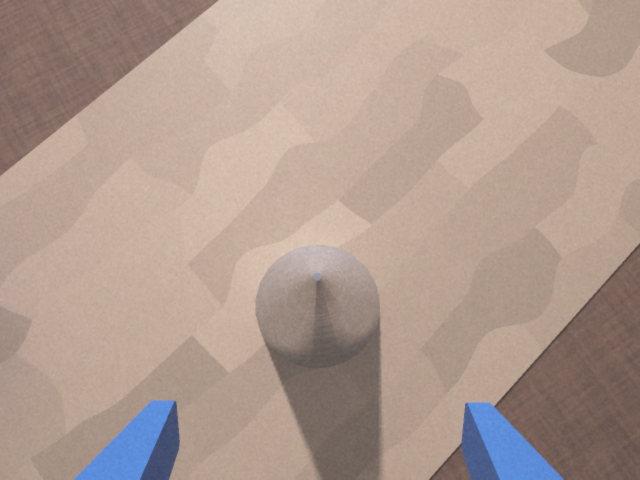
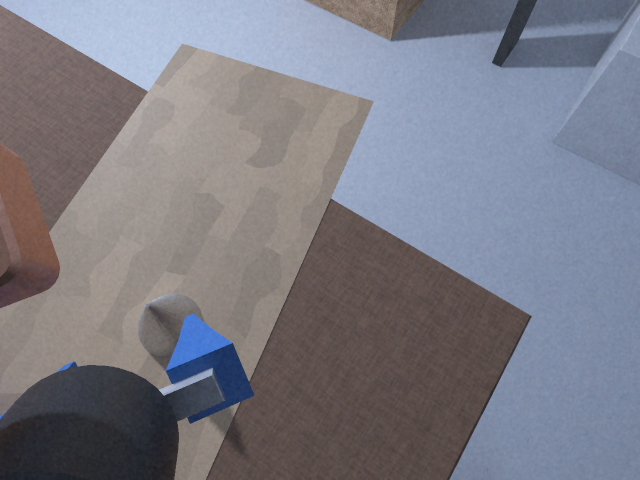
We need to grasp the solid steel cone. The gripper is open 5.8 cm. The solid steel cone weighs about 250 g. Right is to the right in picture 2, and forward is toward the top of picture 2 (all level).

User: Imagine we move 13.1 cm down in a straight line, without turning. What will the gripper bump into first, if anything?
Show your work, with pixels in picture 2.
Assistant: Path of the gripper's tip: (135, 347) to (197, 382)
Height above the table: 10.2 cm to -2.8 cm
After 10.1 cm, a finger hits the table at (228, 365).
Answer: The table
